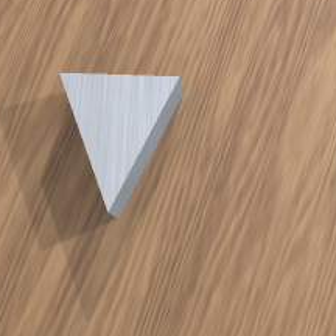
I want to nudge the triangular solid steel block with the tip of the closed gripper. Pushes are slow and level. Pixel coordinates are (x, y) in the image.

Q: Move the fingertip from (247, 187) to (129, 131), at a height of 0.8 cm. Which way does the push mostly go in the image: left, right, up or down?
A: left

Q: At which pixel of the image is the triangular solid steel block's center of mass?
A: (120, 125)

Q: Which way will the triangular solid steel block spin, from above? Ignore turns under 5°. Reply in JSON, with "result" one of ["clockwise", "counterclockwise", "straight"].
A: {"result": "straight"}
